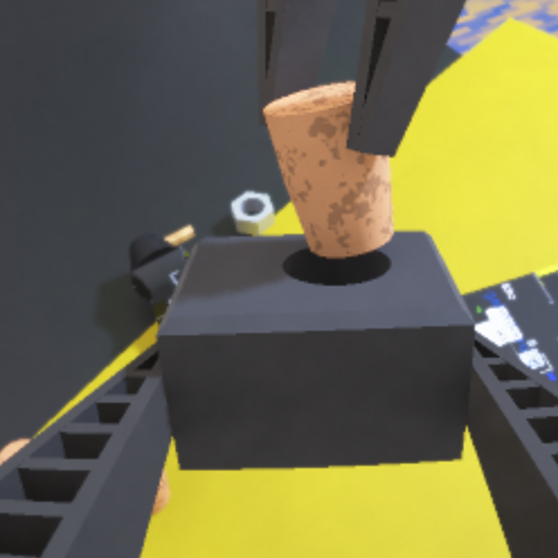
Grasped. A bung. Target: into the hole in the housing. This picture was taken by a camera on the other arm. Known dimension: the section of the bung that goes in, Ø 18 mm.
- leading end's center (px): [351, 237]
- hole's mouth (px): [336, 263]
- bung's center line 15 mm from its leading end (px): [333, 157]
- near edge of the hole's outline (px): [336, 285]
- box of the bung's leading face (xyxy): [309, 219, 393, 257]
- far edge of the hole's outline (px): [337, 244]
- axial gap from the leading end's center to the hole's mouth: 3 mm
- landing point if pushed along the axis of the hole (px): [351, 252]
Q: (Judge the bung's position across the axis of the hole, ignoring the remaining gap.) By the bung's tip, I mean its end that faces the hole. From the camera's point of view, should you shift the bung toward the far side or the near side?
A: The near side
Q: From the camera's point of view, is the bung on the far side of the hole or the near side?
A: The far side
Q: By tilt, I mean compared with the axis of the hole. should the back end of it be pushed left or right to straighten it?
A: right
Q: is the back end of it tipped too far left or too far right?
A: left
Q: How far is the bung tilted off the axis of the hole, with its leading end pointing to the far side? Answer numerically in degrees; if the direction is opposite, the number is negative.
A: +4
